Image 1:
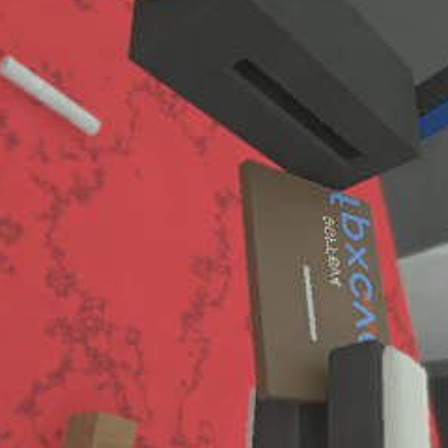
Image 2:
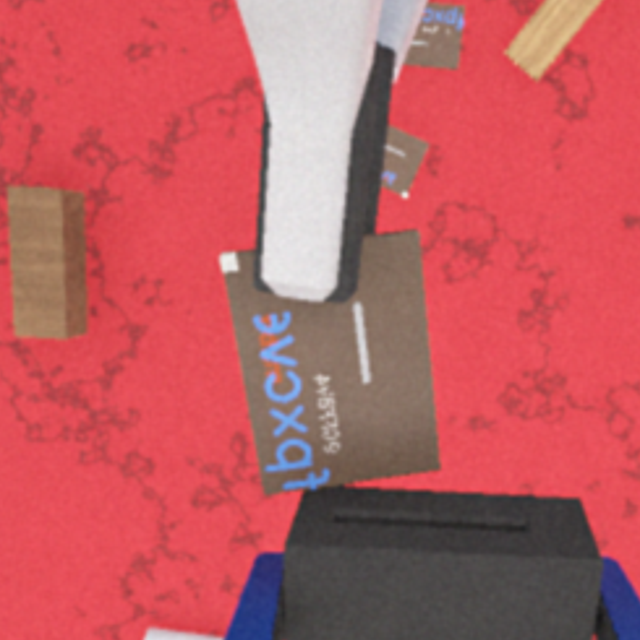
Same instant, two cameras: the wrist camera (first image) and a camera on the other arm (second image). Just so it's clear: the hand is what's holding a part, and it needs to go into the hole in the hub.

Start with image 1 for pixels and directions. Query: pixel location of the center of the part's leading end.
(308, 184)

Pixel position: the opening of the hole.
(301, 118)

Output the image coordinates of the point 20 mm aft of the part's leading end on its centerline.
(324, 316)

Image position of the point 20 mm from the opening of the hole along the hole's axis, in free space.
(305, 253)

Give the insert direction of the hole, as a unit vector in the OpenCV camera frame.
[-0.05, -0.89, 0.45]

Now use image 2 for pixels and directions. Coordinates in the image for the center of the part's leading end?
(352, 480)

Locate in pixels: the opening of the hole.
(428, 520)

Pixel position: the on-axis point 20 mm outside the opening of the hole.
(435, 370)

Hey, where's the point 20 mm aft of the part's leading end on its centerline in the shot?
(333, 337)

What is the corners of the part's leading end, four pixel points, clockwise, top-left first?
(264, 490), (439, 465), (441, 471), (263, 496)

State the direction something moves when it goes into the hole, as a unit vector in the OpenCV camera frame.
[-0.03, 0.92, 0.39]

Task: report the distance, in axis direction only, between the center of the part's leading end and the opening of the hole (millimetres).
1.7 mm

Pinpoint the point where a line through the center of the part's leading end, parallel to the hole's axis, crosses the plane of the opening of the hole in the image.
(352, 492)

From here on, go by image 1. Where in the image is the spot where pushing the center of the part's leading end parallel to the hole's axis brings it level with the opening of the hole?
(308, 174)

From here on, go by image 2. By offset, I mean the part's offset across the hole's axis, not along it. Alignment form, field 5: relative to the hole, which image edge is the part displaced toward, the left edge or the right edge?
Left edge

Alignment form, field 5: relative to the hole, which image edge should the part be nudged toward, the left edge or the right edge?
Right edge

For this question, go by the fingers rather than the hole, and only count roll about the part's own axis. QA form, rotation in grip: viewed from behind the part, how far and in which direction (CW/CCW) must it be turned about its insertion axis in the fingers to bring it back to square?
14° CW

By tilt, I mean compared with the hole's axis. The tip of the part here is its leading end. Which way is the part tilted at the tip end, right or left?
Right

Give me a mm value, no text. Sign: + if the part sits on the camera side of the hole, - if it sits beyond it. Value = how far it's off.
-7.4

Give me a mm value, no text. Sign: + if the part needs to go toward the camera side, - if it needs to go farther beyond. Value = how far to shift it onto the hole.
7.4

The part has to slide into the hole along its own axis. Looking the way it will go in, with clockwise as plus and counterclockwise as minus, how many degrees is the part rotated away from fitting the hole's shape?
-10°

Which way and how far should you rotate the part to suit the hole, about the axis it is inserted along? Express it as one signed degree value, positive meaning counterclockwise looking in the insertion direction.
-10°

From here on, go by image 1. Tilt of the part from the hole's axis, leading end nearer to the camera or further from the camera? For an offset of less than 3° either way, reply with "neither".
nearer

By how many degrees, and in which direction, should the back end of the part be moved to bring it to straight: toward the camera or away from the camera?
6°, toward the camera
